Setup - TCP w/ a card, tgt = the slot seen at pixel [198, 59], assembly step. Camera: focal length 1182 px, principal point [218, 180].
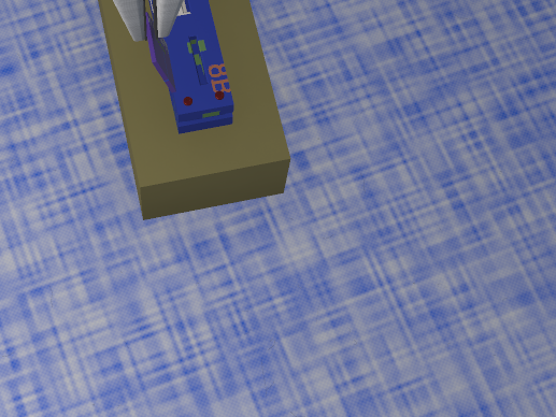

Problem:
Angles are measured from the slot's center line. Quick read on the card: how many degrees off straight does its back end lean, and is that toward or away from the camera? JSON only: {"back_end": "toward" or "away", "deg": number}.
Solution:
{"back_end": "toward", "deg": 2}
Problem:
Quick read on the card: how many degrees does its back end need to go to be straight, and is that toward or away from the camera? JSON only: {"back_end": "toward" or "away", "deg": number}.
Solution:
{"back_end": "away", "deg": 2}
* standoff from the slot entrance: 11.7 mm
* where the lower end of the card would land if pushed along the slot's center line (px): [169, 80]
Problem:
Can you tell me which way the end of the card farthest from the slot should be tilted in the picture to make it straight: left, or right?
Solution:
Right
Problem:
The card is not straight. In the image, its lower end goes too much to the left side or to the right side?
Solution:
right
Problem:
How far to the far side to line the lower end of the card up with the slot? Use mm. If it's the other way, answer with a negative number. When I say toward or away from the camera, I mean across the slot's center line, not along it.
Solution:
+10.9
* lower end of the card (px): [169, 68]
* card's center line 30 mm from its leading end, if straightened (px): [168, 35]
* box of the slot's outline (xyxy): [189, 35, 207, 84]
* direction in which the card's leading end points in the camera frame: [0.22, 0.33, 0.92]
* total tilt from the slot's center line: 15°
